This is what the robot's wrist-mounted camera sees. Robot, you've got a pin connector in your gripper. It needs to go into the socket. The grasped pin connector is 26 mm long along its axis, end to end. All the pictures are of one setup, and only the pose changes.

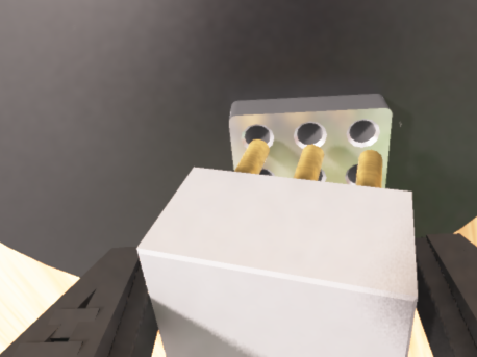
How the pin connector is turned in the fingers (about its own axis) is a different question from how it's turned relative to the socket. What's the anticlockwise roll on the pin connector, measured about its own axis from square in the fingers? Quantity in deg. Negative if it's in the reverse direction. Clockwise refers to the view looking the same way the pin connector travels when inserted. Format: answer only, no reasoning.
0
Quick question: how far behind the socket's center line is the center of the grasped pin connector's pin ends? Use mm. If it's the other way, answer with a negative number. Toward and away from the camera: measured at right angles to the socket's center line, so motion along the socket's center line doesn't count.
0
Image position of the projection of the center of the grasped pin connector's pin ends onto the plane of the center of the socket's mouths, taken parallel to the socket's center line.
(310, 159)

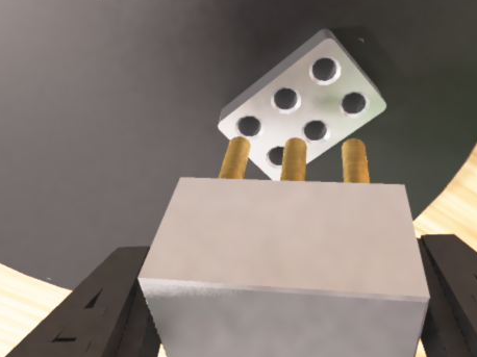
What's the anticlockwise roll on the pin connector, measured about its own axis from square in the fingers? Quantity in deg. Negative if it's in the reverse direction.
0
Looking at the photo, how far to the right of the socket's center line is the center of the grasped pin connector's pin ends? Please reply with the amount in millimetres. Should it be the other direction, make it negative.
-2
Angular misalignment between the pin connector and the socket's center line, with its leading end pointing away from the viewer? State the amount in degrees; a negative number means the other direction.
-4
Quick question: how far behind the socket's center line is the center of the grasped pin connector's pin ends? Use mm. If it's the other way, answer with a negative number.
2
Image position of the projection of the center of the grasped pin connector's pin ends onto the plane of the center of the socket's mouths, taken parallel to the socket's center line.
(292, 129)

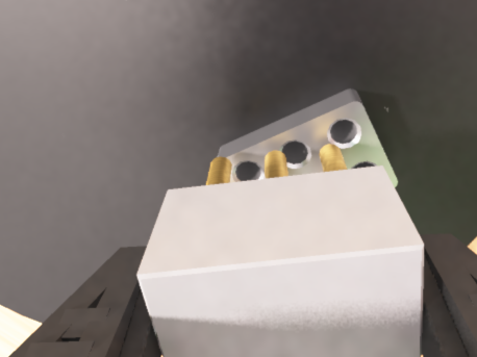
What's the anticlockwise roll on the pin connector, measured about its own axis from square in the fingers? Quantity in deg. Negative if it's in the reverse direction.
4
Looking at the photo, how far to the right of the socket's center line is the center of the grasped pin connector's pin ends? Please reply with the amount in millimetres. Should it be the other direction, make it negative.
-4
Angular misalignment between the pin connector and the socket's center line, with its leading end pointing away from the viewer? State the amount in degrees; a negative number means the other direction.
1
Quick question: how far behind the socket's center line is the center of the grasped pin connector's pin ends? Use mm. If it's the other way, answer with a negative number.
0
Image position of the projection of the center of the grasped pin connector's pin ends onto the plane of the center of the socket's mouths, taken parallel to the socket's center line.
(278, 175)

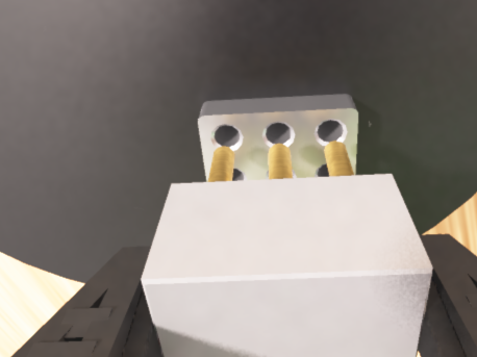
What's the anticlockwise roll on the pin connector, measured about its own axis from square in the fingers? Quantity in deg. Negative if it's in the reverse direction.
0
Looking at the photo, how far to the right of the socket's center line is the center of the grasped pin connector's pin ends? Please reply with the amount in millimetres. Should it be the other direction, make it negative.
0
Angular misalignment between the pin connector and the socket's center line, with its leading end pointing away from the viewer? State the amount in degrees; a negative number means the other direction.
0
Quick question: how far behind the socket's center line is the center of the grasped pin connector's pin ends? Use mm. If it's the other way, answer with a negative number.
0
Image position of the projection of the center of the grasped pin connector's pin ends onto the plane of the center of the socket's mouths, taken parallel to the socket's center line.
(279, 157)

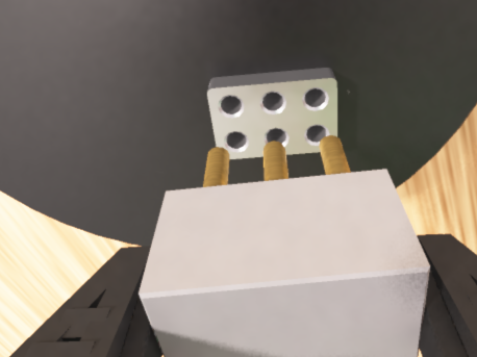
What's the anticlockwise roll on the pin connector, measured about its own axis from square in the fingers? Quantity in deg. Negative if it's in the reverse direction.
3
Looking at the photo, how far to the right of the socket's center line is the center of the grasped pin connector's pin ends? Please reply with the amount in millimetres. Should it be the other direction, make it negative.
0
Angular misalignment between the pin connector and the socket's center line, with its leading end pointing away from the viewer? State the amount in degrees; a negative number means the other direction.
-1
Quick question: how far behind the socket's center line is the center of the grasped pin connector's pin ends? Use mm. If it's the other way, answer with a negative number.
-3
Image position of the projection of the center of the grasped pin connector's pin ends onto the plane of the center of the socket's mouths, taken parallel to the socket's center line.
(272, 106)

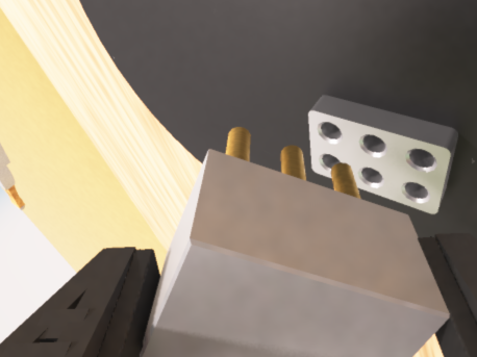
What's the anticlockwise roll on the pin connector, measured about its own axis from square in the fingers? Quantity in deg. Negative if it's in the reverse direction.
-25
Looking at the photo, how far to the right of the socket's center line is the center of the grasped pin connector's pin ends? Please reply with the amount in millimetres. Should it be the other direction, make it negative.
-11
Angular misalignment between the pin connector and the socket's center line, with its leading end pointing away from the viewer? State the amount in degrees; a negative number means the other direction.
25
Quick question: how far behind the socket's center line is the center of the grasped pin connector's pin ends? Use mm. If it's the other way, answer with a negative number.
-5
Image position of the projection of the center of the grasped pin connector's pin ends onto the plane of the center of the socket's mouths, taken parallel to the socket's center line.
(327, 111)

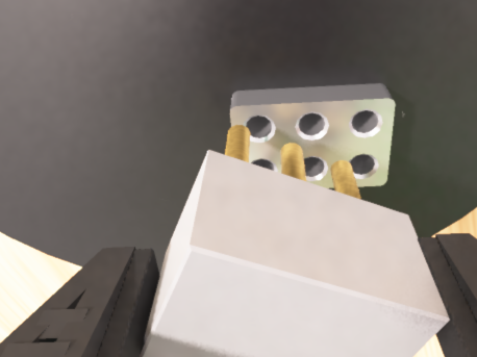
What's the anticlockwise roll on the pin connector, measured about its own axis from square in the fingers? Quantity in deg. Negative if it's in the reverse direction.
-26
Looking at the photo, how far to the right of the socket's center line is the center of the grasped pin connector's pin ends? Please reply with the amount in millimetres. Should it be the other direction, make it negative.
-5
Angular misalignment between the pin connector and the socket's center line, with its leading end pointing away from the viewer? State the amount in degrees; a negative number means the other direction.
0
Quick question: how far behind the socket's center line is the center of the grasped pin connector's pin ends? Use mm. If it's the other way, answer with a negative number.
1
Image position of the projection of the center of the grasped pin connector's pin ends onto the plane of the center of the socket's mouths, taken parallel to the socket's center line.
(279, 155)

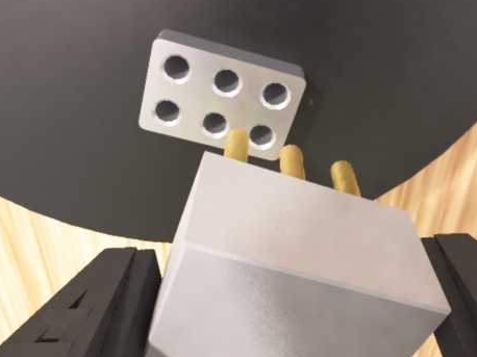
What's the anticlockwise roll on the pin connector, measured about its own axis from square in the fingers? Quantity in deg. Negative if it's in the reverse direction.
-23
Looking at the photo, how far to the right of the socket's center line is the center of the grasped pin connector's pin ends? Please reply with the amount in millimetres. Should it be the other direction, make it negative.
10
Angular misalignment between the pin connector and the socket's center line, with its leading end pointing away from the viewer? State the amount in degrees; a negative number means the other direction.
0
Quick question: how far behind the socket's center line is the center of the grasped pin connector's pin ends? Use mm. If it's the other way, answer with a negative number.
6
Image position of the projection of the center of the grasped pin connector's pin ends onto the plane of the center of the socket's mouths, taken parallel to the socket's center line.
(279, 140)
